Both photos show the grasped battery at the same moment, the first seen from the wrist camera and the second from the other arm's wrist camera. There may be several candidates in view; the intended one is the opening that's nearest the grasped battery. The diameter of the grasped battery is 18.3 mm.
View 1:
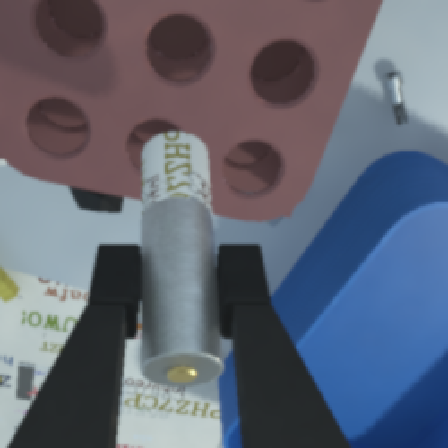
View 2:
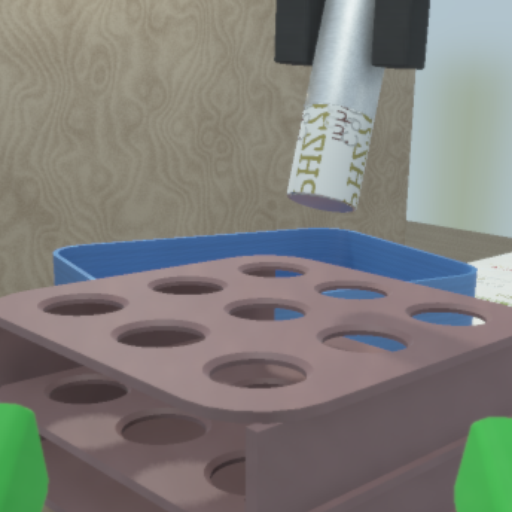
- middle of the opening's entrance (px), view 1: (156, 149)
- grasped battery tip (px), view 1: (174, 155)
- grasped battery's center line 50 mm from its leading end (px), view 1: (180, 312)
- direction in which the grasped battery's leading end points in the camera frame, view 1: [-0.03, -0.83, 0.56]
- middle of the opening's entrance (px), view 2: (353, 289)
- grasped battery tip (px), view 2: (321, 203)
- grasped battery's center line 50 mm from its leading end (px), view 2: (359, 14)
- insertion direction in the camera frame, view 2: [-0.03, 0.95, 0.32]
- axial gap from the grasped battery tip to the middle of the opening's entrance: 23.3 mm
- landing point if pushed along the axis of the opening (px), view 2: (318, 292)
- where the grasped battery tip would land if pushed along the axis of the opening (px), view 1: (174, 123)
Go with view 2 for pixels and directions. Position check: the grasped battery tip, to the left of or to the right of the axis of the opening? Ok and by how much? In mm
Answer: left, 9.4 mm
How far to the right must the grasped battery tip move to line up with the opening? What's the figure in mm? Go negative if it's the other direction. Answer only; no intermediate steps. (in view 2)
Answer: 9.4
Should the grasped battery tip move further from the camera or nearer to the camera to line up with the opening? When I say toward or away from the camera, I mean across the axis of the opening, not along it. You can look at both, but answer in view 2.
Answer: further
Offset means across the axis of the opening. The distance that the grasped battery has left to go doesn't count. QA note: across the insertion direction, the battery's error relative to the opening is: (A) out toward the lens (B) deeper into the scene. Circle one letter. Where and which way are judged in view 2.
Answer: A
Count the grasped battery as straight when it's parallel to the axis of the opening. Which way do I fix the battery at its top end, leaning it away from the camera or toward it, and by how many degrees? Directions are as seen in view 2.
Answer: Toward the camera, 19°
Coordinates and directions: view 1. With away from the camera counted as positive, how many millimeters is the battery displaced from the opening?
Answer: -8.8 mm
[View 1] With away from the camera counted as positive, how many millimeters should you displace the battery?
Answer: 8.8 mm
